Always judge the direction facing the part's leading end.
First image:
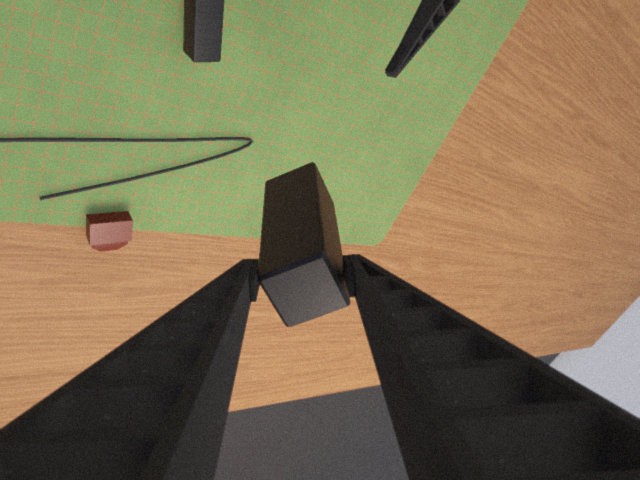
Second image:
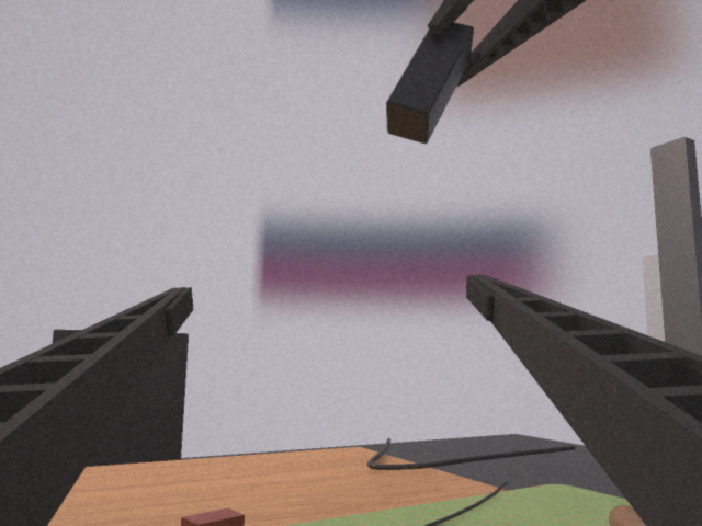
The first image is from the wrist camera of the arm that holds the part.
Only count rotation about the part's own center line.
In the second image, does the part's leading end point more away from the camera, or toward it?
toward
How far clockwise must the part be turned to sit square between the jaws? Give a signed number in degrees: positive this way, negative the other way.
-22
